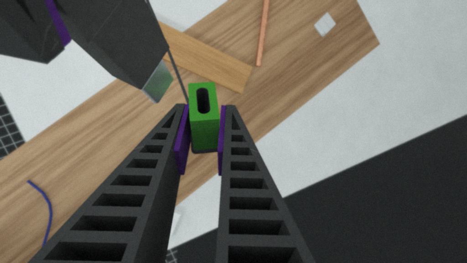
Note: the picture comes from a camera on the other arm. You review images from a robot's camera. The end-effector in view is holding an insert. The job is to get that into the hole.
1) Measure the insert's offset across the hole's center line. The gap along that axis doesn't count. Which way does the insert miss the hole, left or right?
left

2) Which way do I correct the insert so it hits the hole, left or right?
right
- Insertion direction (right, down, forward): [-0.05, 0.61, 0.79]
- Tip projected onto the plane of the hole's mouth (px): x=166, y=103

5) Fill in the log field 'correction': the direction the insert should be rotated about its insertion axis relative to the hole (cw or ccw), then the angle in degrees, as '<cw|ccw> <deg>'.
ccw 36

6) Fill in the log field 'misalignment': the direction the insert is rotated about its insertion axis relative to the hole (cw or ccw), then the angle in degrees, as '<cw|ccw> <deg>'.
cw 36
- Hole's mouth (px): x=203, y=100

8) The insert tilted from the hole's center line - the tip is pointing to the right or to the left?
Right

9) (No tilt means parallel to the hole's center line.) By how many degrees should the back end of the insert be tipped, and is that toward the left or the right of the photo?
11°, toward the right.
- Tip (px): x=163, y=89
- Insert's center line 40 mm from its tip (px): x=107, y=17

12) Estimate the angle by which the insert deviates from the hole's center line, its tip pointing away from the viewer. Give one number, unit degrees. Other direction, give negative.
19

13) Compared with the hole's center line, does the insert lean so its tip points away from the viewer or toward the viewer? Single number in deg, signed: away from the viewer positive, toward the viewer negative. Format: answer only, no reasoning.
19
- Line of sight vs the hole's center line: 45 deg
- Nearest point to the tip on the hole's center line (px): x=202, y=86
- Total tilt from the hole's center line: 22 deg
